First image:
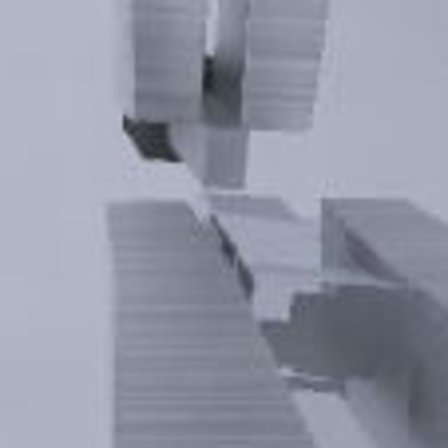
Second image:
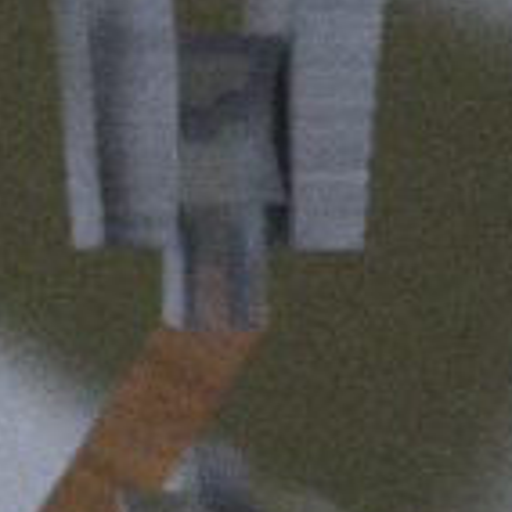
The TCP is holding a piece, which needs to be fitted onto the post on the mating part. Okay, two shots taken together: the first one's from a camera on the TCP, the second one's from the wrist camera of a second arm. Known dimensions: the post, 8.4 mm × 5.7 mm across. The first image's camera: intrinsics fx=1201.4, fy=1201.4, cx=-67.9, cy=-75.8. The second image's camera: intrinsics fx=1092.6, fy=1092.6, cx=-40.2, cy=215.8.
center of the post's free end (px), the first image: (226, 159)
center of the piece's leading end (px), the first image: (233, 248)
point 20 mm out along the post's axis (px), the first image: (262, 199)
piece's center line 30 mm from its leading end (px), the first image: (301, 341)
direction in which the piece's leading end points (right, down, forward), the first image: [0.02, -0.04, 1.00]
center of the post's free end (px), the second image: (212, 448)
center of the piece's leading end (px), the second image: (213, 325)
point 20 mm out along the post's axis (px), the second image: (212, 293)
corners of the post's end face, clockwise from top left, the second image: (184, 442), (227, 442), (243, 454), (197, 454)
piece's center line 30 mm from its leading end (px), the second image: (212, 107)
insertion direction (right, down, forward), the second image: [-0.01, 1.00, -0.03]
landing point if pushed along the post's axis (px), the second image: (213, 437)
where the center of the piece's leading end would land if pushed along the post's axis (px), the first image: (208, 213)
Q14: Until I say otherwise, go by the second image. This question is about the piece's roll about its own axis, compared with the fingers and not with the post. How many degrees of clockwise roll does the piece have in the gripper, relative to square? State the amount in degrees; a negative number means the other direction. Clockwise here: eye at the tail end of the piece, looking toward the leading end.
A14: 5
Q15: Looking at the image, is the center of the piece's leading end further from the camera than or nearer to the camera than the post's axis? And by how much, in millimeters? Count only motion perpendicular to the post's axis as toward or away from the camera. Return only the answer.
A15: further, 7.8 mm
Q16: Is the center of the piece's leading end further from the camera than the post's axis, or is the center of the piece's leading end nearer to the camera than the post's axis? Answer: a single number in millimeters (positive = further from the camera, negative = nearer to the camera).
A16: 7.8
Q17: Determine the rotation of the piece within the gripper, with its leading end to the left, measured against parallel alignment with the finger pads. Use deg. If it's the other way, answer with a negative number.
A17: 0
